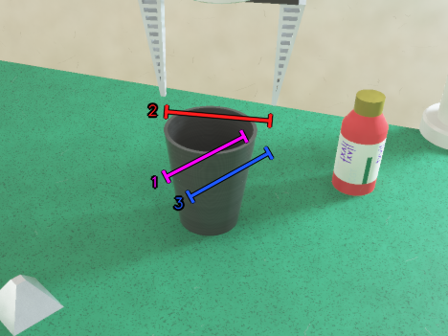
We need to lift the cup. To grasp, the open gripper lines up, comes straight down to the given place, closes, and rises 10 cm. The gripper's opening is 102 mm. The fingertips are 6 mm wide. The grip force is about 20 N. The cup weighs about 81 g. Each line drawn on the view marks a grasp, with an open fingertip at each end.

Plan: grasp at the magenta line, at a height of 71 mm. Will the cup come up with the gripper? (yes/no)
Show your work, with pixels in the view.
Open fingertips: [166, 176] and [243, 136]
Way in: clear.
The fingers overlap it by 32 mm from their tips.
Width at the pads: 83 mm
Once gripped, the pads press on it head-on.
Weight: about 81 g
Center of mass: [209, 177], 5 mm horizontally from the middle of where it's gripped
The pads can hold that.
Answer: yes
